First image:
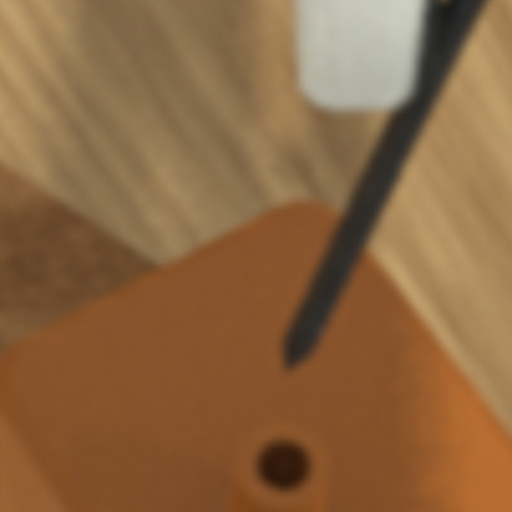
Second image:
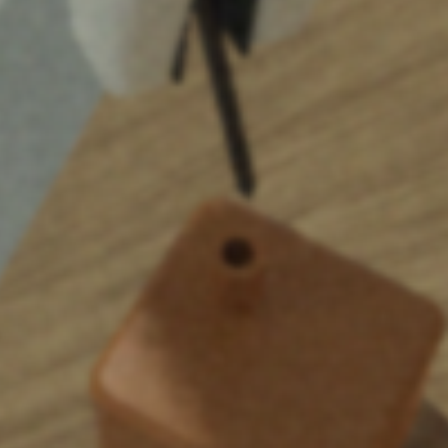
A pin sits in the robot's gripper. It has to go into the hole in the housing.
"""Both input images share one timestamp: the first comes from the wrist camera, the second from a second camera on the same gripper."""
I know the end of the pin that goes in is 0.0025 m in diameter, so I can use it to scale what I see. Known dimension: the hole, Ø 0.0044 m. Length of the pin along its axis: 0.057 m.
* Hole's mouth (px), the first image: (283, 465)
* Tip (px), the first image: (286, 369)
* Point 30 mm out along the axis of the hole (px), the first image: (316, 268)
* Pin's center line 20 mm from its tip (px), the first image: (352, 232)
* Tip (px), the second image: (249, 199)
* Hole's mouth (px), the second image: (237, 252)
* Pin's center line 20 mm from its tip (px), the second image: (232, 123)
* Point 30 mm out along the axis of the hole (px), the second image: (245, 133)
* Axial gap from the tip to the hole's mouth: 15 mm
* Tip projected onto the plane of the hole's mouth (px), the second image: (245, 253)
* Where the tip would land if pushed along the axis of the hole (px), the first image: (272, 458)
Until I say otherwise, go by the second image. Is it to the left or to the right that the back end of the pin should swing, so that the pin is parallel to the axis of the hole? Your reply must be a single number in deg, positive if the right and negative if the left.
7
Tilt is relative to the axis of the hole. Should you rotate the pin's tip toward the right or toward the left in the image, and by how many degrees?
Toward the left, 7°
